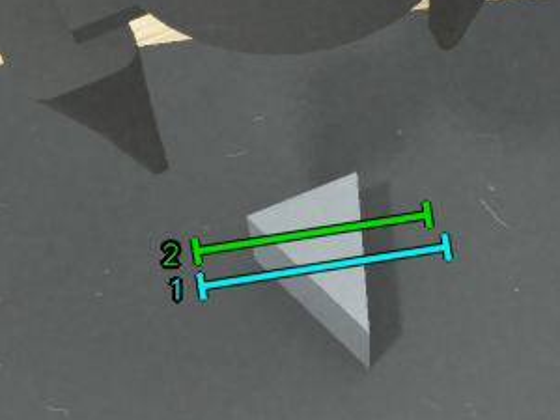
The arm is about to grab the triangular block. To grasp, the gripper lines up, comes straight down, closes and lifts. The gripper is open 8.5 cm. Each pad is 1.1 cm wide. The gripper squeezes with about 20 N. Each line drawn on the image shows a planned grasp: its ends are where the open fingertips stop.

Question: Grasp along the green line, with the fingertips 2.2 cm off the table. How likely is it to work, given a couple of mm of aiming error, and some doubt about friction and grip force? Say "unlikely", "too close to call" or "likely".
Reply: likely
